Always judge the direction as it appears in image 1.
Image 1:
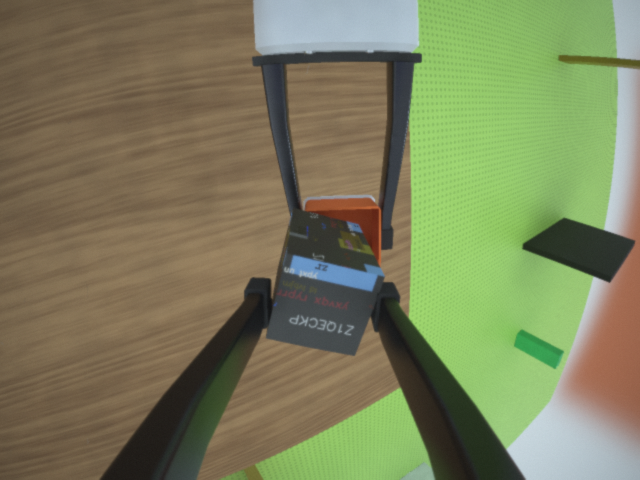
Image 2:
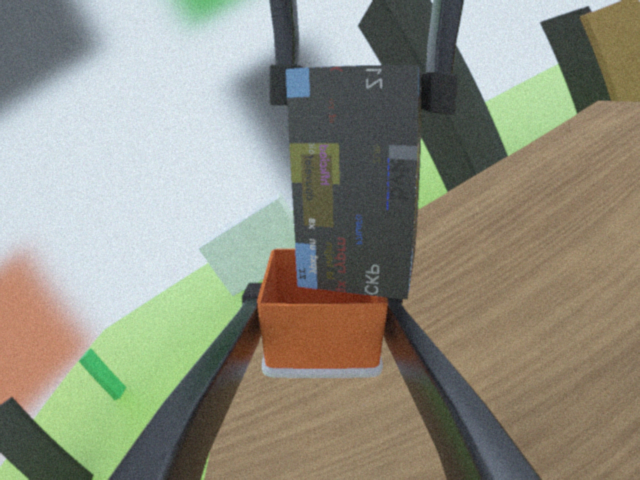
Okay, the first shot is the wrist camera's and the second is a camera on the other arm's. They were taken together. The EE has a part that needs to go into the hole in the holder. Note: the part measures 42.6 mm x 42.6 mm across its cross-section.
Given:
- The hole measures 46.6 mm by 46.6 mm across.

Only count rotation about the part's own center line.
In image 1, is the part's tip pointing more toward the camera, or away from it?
Away

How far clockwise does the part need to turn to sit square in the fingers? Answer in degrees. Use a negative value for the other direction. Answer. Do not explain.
-13
